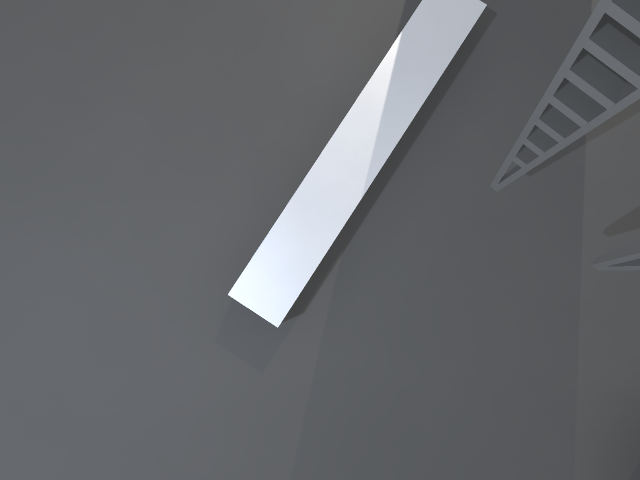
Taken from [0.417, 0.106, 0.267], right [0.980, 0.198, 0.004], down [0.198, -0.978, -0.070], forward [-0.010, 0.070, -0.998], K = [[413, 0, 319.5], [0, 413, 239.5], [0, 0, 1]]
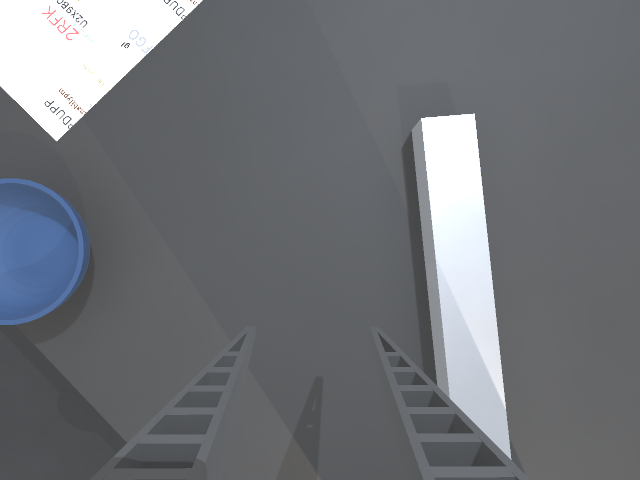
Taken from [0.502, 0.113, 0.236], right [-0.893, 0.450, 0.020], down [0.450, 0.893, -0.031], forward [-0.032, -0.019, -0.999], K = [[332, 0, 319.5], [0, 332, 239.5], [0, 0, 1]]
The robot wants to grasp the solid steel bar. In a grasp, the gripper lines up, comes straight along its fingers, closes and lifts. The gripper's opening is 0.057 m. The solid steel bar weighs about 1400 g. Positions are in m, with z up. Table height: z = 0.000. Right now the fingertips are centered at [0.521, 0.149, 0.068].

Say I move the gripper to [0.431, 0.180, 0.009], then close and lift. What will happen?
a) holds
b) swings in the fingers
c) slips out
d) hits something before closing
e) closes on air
a

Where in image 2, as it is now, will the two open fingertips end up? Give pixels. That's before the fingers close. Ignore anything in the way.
[408, 289] and [490, 289]

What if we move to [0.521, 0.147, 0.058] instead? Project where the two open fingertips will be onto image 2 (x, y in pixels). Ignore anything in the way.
[257, 321] and [364, 322]

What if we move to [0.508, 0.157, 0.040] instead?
[289, 321] and [386, 322]

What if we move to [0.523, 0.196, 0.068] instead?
[294, 417] and [408, 417]

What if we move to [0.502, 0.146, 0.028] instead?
[291, 296] and [382, 296]

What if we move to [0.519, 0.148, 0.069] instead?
[256, 327] and [371, 327]

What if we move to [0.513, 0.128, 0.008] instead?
[267, 275] and [351, 276]

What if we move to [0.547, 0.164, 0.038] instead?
[236, 360] and [333, 360]
